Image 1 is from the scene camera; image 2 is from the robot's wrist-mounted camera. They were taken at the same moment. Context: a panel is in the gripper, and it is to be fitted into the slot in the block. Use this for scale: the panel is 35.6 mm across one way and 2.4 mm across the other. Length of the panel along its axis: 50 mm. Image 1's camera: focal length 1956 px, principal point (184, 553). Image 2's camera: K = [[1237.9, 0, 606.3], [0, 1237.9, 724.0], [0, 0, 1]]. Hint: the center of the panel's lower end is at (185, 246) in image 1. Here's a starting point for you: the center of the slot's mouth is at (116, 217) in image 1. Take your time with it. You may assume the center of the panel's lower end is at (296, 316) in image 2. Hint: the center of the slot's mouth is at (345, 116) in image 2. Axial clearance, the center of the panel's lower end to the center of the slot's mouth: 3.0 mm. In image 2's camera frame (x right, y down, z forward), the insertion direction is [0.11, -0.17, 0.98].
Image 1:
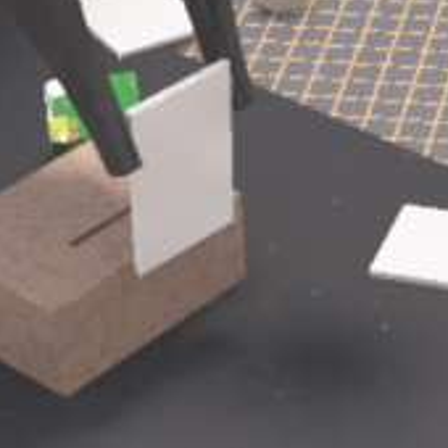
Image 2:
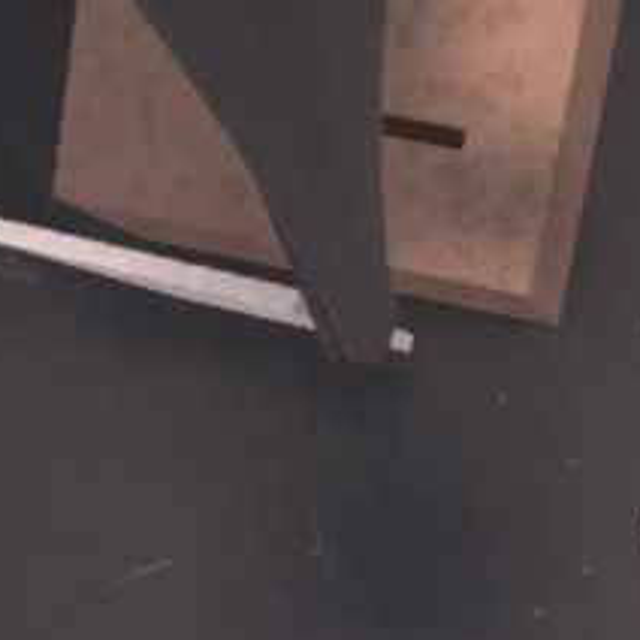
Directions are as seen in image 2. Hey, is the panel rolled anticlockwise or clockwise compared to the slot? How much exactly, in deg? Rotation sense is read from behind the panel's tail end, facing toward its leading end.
Clockwise, 1°
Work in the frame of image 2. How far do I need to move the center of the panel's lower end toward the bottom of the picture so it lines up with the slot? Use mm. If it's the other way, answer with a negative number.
-28
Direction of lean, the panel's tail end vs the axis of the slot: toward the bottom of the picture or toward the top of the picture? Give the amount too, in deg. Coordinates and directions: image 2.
Down, 2°
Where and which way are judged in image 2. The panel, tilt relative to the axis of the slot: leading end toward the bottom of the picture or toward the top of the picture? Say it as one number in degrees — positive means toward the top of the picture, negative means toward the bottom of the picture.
+2
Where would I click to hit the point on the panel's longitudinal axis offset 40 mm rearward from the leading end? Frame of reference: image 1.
(179, 119)
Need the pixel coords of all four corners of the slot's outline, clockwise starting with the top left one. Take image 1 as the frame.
(67, 243), (157, 188), (164, 191), (74, 247)
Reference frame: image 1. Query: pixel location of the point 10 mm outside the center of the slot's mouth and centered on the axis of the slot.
(113, 187)
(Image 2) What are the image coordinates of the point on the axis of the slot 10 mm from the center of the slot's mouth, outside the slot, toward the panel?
(322, 93)
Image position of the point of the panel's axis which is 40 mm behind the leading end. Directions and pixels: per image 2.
(178, 276)
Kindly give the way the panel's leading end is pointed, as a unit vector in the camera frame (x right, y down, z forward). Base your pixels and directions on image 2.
[0.10, -0.21, 0.97]
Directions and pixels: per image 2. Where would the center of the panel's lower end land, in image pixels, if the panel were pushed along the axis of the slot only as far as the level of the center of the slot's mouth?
(303, 319)
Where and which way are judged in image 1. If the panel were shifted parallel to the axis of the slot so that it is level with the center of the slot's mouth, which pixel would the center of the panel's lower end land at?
(186, 255)
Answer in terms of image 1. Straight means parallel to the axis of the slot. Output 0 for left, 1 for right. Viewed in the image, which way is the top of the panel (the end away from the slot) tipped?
1
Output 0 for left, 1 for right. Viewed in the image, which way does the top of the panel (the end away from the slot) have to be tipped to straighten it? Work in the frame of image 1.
0
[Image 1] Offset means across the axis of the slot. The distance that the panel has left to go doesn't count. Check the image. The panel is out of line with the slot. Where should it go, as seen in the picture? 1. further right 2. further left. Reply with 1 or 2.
2
